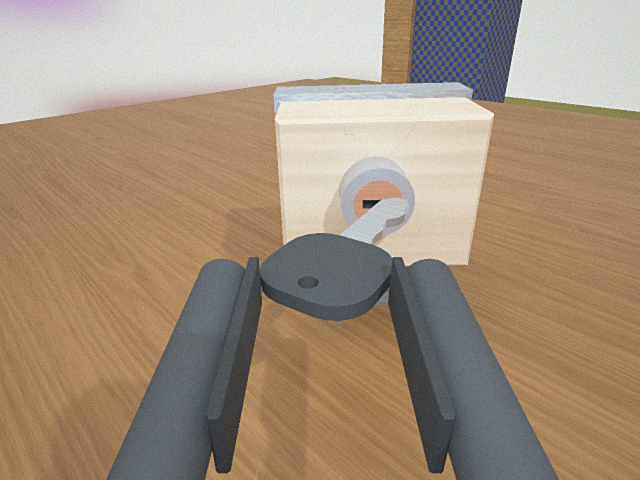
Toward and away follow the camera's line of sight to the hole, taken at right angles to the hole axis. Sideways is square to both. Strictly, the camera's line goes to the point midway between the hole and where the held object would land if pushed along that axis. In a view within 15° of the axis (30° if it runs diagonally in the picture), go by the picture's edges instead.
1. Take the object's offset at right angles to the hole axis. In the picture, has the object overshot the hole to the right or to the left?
It has overshot to the right.
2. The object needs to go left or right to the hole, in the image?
Left
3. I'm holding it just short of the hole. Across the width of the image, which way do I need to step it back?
To the left.
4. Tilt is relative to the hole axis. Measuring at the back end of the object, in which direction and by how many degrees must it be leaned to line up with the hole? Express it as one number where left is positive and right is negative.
-30°
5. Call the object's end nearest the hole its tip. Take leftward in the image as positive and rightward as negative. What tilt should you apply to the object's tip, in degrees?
30°
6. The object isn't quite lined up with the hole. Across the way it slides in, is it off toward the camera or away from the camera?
toward
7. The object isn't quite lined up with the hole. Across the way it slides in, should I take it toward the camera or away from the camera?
away
